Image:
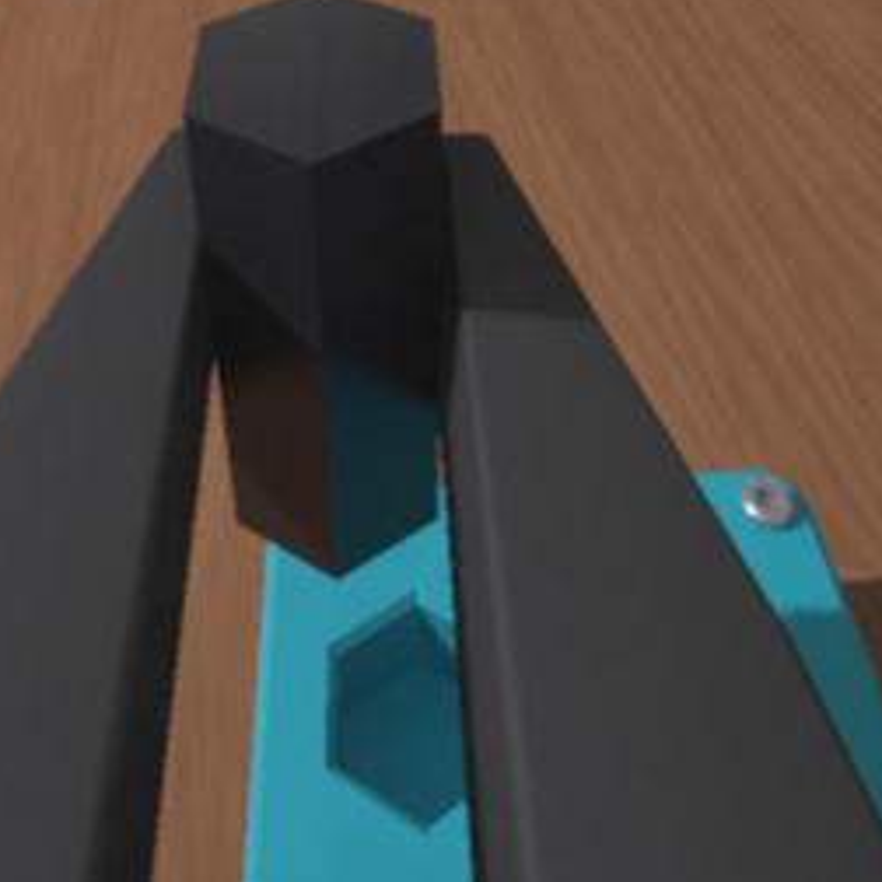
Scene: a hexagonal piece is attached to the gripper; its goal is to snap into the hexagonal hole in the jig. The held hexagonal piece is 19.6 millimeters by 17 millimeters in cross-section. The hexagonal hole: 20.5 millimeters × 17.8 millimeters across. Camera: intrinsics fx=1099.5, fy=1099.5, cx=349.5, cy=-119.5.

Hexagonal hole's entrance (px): (422, 701)
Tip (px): (338, 466)
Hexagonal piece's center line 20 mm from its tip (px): (328, 308)
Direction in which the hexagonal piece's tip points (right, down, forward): [0.03, 0.88, 0.47]
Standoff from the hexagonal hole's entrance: 37.0 mm
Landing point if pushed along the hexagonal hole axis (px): (360, 701)
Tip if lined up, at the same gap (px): (410, 466)

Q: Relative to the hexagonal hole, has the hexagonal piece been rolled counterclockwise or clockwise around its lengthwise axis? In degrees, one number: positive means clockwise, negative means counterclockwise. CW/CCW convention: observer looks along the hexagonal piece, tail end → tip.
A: 0

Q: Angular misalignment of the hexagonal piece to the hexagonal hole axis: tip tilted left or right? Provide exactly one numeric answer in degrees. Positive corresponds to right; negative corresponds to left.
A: -1

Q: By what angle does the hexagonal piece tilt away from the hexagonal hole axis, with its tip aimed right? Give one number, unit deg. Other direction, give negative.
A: -1

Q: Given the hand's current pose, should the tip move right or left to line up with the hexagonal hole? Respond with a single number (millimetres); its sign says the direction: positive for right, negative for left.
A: +6.3

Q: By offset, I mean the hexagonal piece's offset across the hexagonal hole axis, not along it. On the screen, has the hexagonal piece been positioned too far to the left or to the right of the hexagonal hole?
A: It has been positioned too far to the left.

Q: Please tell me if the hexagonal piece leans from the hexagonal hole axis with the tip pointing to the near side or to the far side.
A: Far side

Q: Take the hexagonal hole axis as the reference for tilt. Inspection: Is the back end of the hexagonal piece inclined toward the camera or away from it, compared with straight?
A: The back end is inclined 2° toward the camera.
